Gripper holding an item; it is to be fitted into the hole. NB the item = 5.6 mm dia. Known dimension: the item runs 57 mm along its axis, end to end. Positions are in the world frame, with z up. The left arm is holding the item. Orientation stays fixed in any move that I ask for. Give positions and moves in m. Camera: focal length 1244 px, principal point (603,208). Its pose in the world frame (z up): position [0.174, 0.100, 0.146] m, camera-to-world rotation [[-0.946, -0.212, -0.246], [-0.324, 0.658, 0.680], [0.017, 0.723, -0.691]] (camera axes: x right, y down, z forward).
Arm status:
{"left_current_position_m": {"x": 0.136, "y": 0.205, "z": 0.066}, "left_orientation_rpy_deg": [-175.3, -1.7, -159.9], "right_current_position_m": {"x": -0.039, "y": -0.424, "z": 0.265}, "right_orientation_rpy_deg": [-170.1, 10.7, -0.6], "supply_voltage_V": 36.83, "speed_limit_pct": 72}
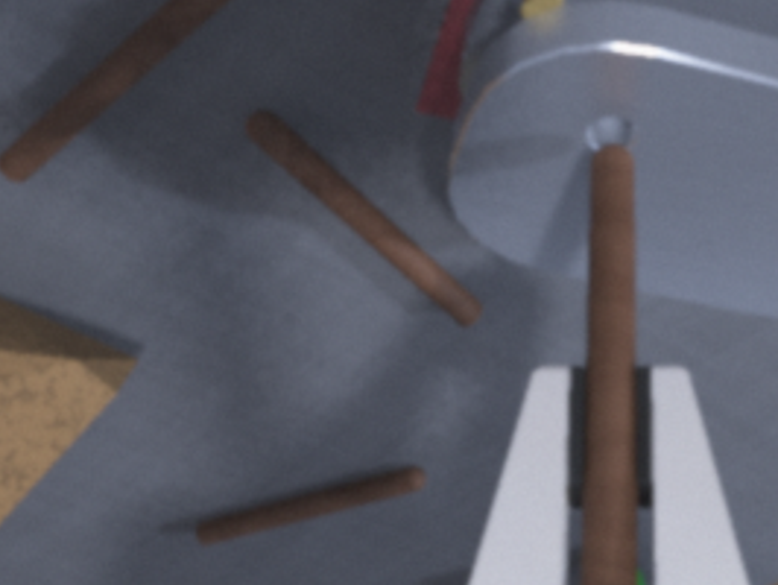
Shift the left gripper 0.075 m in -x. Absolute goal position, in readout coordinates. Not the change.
{"x": 0.061, "y": 0.205, "z": 0.066}
